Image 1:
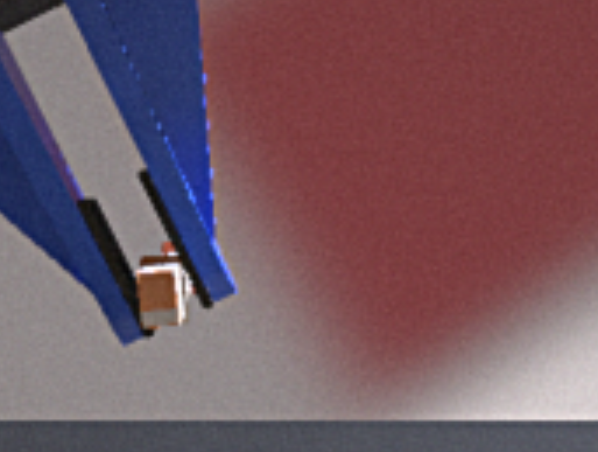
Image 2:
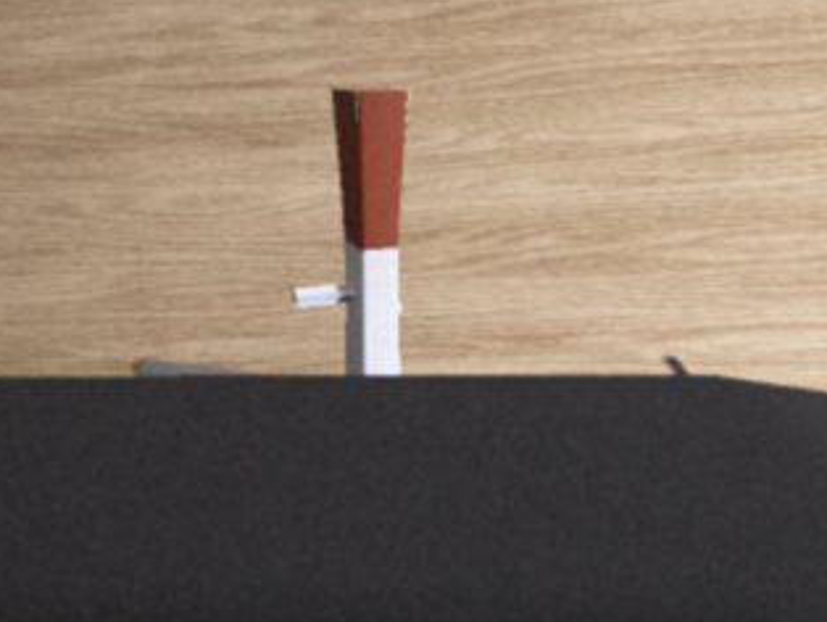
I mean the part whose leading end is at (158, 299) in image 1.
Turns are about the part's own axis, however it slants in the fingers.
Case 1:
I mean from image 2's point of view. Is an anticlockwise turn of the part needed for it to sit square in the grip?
no

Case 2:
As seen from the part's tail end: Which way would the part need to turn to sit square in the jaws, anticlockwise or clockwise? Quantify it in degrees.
20.2 degrees clockwise

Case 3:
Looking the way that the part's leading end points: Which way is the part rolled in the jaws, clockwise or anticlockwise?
anticlockwise

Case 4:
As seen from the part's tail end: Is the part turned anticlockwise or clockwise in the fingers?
anticlockwise
